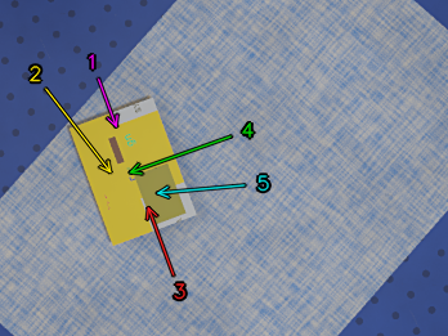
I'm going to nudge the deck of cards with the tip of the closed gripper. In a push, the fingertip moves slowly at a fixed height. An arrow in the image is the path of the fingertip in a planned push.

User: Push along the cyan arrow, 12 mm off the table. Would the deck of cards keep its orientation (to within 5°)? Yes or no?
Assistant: No
